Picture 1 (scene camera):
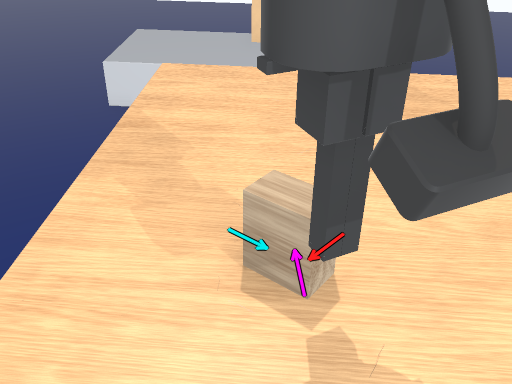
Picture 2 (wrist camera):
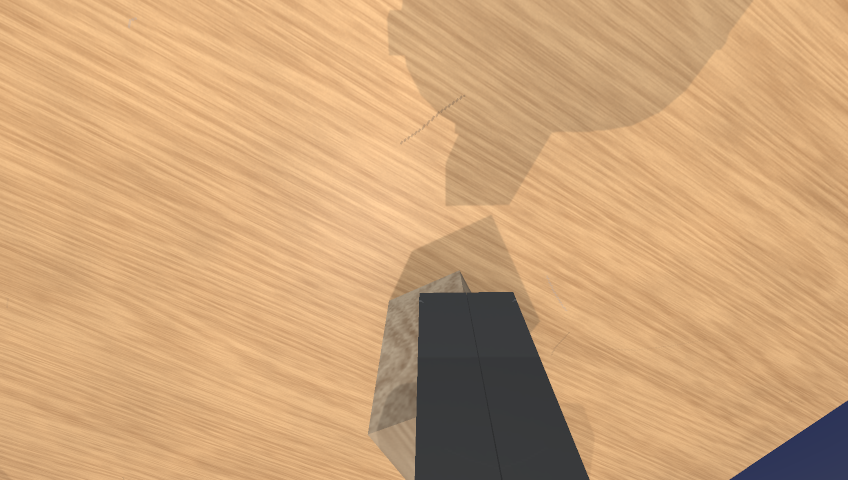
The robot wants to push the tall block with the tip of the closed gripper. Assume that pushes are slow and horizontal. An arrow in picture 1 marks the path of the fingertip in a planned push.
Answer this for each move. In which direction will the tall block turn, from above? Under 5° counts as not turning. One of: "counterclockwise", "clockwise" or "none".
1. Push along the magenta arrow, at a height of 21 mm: counterclockwise
